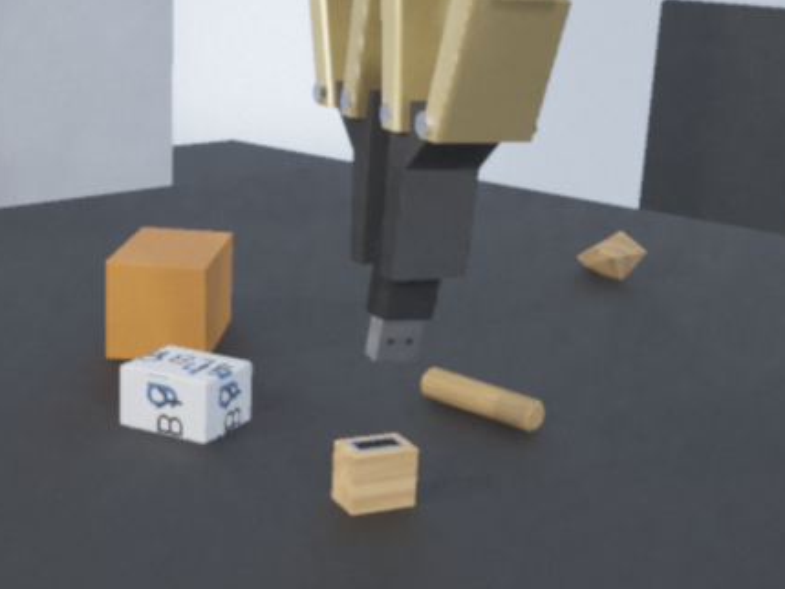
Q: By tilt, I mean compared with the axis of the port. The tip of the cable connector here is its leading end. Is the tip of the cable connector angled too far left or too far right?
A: Too far left
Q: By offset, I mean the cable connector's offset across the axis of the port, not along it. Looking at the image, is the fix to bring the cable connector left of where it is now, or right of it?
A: The fix is to bring it left.
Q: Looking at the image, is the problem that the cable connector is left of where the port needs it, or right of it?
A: It's right of it.
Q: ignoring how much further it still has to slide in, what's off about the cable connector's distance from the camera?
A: it's too close
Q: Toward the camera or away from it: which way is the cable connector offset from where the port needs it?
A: Toward
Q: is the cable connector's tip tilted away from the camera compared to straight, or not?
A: yes
